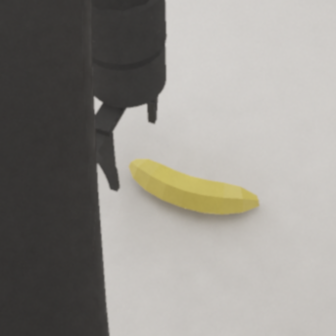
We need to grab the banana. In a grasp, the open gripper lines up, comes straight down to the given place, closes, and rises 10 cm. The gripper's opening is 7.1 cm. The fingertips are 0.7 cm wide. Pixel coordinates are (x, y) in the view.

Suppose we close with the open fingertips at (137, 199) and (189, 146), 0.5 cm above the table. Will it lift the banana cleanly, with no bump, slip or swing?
Yes.
